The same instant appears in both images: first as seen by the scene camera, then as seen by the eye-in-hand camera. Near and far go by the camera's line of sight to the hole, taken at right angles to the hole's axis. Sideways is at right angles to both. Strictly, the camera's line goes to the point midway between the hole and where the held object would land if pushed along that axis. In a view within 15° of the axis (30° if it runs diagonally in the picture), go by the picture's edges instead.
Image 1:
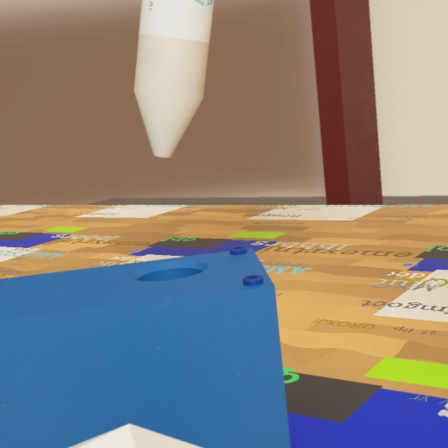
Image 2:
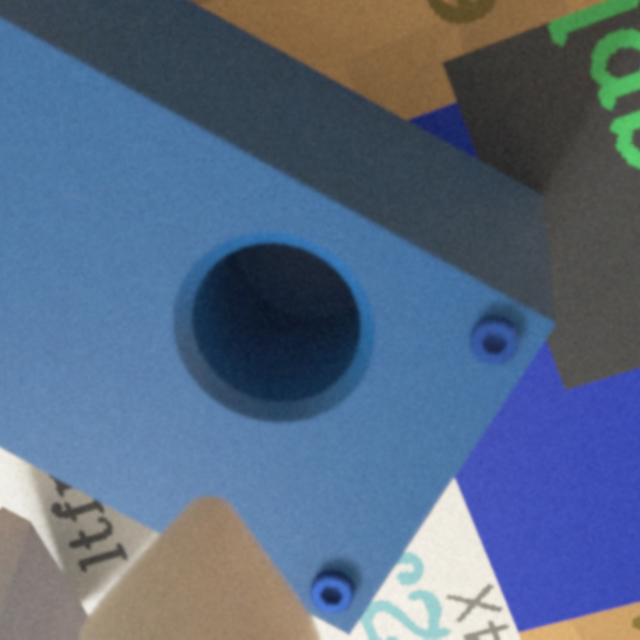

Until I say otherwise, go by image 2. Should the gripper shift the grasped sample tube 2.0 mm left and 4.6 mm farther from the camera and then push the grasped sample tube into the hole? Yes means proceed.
No. That move goes the wrong way. Swing the grasped sample tube's tail end 12° left and 4° closer to the camera, pivoting on its tip. Shift the grasped sample tube 2.0 mm left and 4.6 mm closer to the camera. Then slide it straight in.
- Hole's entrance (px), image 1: (169, 270)
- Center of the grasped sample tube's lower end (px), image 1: (162, 156)
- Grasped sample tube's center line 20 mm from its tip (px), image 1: (168, 91)
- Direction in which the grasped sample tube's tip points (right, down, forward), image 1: [-0.12, 0.97, 0.21]
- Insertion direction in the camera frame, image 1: [0.11, 0.98, 0.18]
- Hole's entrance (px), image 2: (273, 329)
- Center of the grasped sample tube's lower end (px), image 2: (209, 517)
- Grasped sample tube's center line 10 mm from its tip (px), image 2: (205, 585)
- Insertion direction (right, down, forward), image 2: [0.14, -0.33, 0.93]
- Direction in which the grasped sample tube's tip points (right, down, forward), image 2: [-0.03, -0.46, 0.89]
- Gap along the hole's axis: 37.9 mm
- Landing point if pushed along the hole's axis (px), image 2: (273, 365)
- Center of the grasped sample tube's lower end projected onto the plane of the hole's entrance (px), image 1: (176, 272)

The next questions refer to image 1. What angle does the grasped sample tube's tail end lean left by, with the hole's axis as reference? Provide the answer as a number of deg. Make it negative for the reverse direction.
-13

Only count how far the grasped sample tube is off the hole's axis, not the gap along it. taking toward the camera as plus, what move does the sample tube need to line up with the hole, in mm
-4.4 mm

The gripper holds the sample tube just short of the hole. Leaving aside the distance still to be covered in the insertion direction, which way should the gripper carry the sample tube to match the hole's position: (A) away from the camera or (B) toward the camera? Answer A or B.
A
